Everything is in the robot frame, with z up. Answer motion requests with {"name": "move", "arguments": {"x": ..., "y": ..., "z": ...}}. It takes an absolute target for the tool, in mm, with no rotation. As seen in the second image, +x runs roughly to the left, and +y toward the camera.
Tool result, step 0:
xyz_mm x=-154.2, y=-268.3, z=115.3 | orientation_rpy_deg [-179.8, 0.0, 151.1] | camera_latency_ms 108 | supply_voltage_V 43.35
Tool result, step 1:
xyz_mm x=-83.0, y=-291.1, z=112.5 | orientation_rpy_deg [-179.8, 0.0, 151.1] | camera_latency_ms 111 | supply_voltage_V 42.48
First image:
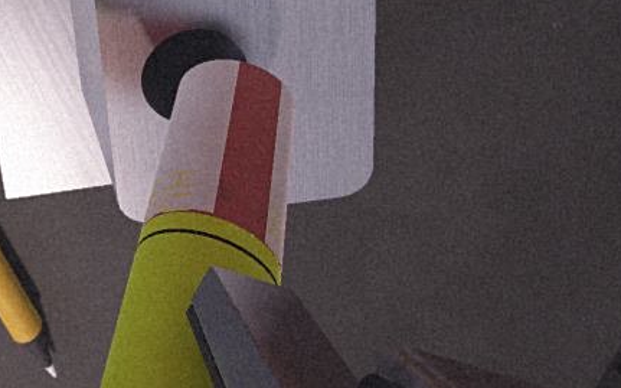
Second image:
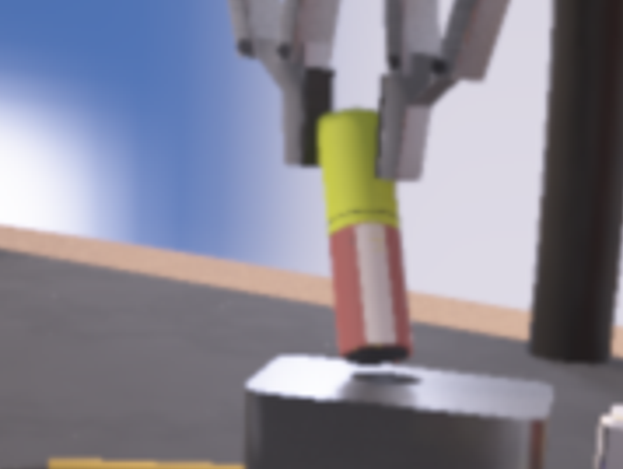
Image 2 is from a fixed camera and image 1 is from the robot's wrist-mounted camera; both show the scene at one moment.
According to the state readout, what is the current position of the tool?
x=-83.0, y=-291.1, z=112.5
